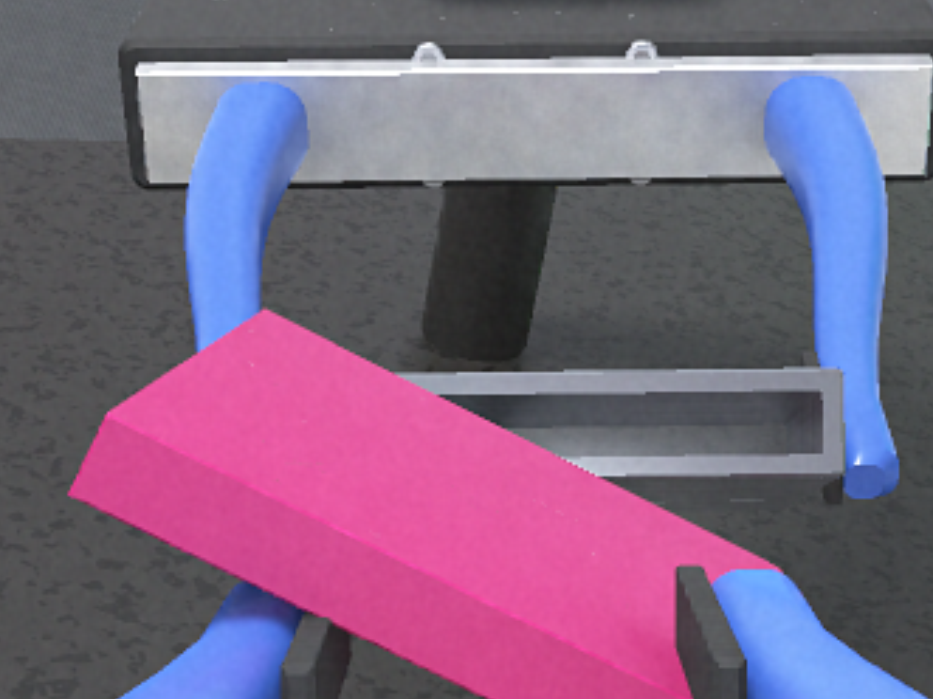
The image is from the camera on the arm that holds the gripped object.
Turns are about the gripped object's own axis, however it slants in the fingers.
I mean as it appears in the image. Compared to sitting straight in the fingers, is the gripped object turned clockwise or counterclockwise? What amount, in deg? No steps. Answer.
28° clockwise

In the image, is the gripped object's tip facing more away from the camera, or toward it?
Away

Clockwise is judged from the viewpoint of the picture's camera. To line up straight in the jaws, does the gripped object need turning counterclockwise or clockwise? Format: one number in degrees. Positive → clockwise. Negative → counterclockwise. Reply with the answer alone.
-28
